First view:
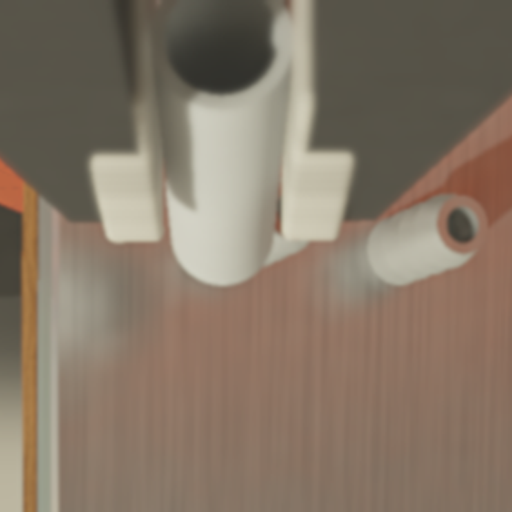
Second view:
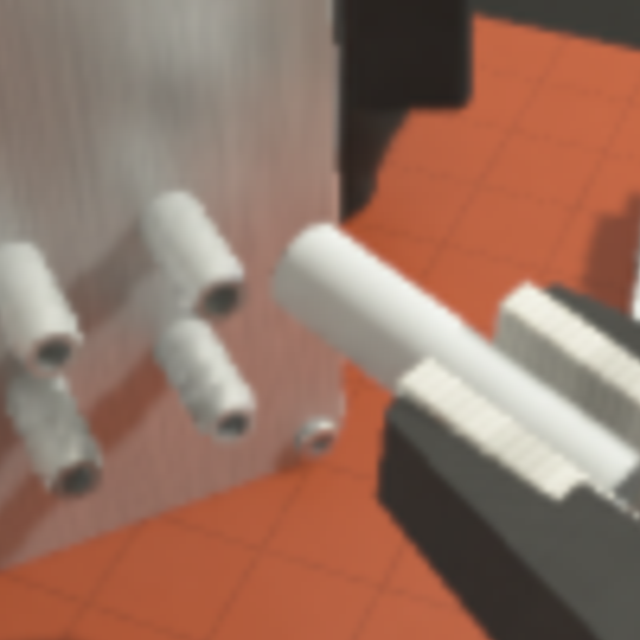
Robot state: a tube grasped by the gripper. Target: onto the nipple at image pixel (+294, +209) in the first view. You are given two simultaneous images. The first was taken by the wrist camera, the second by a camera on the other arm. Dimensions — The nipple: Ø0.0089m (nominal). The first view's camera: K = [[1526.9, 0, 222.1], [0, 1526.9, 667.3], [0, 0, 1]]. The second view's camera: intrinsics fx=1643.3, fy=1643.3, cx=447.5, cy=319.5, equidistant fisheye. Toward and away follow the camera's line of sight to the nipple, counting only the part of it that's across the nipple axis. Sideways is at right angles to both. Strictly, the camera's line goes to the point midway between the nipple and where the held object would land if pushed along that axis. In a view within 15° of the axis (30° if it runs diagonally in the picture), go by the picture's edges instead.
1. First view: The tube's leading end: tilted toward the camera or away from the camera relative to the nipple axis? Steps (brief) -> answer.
Leading end at (223, 234)
30 mm back along its center line: (222, 131)
If it were straight, that would be at (329, 176)
The difference has a component of 67.9 px toward the camera
At about 9.92 px/mm, that's 67.9 / 9.92 = 6.8 mm
Its back end leans asin(6.8 / 30) = 13° that way, so its leading end points away from the camera
=> Away
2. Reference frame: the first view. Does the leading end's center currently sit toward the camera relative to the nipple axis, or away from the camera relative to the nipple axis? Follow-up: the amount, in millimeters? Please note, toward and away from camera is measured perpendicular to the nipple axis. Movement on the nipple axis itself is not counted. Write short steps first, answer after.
The first view: leading end at (223, 234), nipple at (294, 209)
The second view: leading end at (303, 264), nipple at (221, 300)
Let g be the gap along the axis, d the offset away from the first view's camera, and s the offset downward in the first view
s ≈ -1.3 mm
In the first view it looks -8.3 mm out along the axis: 0.42 g + 0.91 d + 0.01 s = -8.3
In the second view it looks 1.8 mm out along the axis: 0.7 g + 0.12 d - 0.71 s = 1.8
Solving: g = 3.1 mm, d = -10.5 mm
=> Toward, 10.5 mm
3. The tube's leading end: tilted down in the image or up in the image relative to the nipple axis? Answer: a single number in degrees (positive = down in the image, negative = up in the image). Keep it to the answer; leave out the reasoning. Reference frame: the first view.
+16
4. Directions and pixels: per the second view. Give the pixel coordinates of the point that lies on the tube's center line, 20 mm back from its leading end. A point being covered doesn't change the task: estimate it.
(424, 355)
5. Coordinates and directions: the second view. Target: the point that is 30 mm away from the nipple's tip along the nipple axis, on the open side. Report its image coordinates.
(326, 459)
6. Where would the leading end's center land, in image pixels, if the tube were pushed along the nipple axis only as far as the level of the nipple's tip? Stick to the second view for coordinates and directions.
(292, 250)
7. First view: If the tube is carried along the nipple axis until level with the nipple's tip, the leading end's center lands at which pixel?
(214, 239)
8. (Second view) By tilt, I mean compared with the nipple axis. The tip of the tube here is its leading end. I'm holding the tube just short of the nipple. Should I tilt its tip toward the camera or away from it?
Away from the camera.
